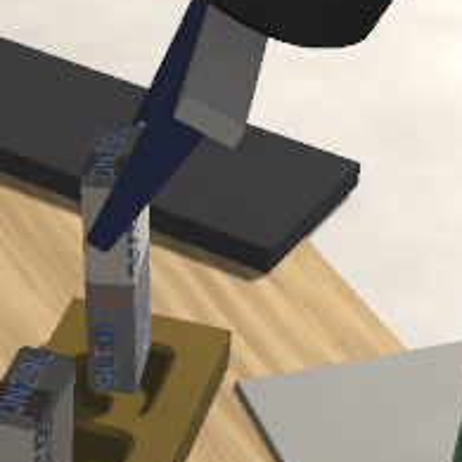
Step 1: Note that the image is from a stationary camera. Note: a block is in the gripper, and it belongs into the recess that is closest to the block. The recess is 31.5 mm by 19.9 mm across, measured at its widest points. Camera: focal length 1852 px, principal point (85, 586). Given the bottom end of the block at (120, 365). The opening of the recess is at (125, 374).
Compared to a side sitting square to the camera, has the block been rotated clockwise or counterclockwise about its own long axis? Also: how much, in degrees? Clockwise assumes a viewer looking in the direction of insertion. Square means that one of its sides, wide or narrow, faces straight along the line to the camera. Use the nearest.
11.1 degrees clockwise
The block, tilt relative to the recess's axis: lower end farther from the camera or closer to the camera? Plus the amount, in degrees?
0.6 degrees closer
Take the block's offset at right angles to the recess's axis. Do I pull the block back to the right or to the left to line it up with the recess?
right
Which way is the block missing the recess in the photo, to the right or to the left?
It's missing it to the left.
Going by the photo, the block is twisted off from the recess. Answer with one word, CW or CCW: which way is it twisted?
CCW
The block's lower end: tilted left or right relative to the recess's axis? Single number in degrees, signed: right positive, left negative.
3.1
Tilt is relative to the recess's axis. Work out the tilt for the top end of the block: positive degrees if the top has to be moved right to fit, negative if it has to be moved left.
+3.1°
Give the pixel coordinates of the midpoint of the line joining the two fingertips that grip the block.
(107, 212)
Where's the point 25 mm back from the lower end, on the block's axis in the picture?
(118, 292)
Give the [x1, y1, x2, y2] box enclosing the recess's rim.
[74, 335, 174, 416]
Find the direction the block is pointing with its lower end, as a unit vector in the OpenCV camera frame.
[0.03, 0.72, 0.70]
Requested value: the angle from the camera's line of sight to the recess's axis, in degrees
51.8
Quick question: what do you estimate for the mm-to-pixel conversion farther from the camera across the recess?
2.2
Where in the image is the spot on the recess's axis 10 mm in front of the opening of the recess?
(126, 346)
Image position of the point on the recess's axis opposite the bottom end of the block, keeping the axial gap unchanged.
(125, 368)
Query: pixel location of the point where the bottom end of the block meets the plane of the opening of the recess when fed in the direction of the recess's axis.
(119, 372)
